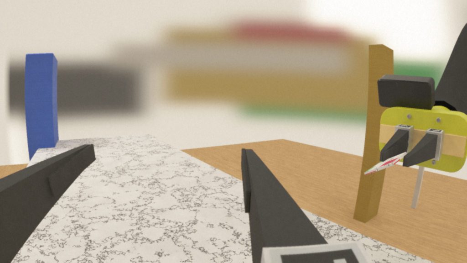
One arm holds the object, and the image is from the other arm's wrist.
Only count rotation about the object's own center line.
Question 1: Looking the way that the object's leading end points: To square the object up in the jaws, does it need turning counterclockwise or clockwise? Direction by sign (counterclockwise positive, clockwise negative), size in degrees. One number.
29.5
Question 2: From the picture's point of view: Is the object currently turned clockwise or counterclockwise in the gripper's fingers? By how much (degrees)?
Counterclockwise, 29.5°
